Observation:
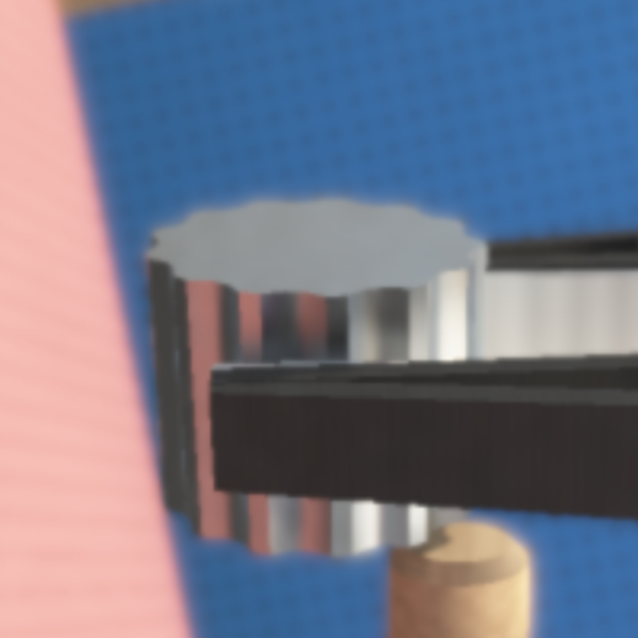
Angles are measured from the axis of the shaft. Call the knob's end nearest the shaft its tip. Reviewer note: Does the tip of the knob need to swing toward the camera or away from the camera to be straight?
The tip needs to swing 3° toward the camera.
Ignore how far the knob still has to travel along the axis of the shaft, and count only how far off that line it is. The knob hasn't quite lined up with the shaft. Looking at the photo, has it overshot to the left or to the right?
It has overshot to the left.
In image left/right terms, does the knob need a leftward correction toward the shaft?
No
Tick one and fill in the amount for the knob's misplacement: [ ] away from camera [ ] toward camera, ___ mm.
Away from camera, 4.4 mm
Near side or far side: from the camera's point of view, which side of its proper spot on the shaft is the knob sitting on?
Far side
